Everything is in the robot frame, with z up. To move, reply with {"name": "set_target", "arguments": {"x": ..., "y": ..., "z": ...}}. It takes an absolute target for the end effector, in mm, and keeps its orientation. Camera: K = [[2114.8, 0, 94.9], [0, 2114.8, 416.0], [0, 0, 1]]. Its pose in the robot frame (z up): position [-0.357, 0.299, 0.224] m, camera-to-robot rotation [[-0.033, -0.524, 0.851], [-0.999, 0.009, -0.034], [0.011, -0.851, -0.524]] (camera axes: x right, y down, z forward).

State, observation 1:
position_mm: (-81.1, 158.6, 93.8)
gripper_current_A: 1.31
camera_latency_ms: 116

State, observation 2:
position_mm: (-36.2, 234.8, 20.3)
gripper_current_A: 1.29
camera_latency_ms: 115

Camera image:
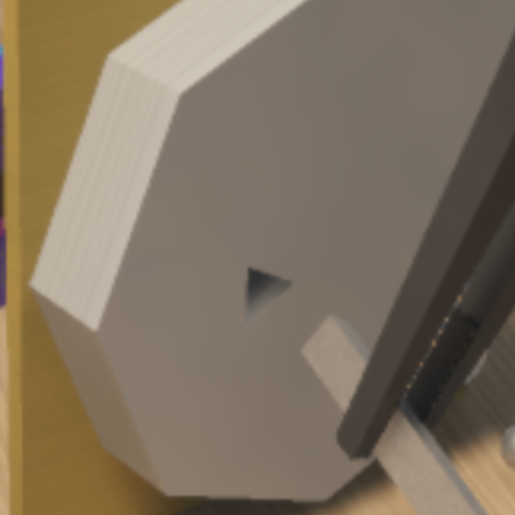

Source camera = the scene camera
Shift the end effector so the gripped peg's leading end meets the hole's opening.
{"name": "set_target", "arguments": {"x": -21.7, "y": 245.1, "z": 20.1}}
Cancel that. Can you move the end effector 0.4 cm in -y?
{"name": "set_target", "arguments": {"x": -36.2, "y": 230.8, "z": 20.3}}
